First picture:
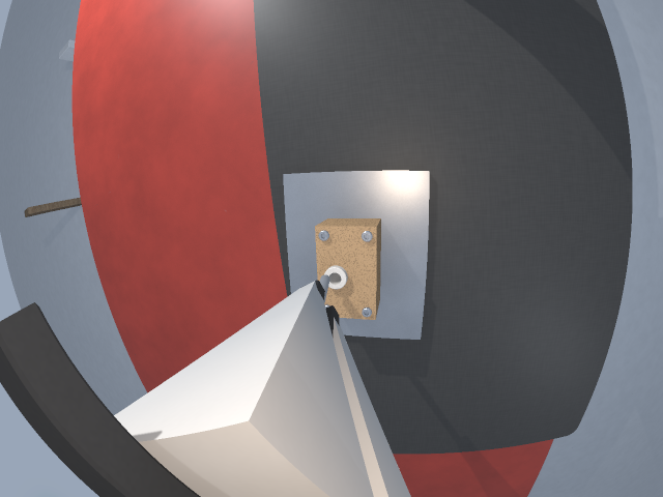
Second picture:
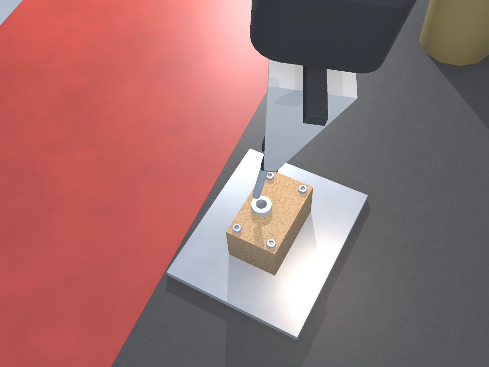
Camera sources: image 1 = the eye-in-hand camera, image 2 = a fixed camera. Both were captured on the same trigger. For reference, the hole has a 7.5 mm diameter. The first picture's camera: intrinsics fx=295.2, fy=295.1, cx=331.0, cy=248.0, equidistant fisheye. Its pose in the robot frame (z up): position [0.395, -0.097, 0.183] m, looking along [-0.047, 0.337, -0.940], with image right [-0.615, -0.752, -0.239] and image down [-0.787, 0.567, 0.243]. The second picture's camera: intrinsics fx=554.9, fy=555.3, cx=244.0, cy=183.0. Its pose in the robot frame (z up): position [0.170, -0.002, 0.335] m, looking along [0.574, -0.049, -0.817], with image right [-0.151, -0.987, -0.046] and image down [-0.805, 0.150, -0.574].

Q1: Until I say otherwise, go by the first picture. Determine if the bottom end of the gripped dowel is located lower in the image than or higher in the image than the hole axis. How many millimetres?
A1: Higher, 1.3 mm
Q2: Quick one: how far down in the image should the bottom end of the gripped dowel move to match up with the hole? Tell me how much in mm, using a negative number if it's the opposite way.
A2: 1.3
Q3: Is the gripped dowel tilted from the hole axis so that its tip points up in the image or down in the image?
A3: Down
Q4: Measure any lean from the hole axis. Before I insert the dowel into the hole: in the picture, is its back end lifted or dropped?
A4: Lifted
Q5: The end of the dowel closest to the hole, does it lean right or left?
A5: It leans left.
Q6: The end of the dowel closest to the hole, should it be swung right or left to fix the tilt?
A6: It should be swung right.
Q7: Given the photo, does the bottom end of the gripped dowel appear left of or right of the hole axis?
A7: Left
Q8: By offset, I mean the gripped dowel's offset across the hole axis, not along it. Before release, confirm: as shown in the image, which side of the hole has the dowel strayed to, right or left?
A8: Left
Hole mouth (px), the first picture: (335,278)
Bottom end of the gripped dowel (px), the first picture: (325,279)
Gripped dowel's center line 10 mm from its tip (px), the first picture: (323,284)
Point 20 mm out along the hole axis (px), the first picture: (326,291)
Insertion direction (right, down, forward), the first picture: [0.24, -0.24, 0.94]
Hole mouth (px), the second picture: (261,204)
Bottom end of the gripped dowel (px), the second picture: (256,195)
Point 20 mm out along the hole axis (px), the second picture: (260,187)
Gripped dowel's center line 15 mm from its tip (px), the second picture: (260,183)
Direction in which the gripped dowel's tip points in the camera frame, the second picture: [-0.15, 0.54, 0.83]
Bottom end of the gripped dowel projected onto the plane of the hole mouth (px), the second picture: (256,199)
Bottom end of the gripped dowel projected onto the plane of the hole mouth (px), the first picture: (327,276)
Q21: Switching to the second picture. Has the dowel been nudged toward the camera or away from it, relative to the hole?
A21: Away from it
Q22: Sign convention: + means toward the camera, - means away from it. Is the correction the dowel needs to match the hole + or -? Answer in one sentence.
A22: The correction is +.
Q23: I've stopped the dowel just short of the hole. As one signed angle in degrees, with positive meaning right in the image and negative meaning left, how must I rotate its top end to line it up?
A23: -11°
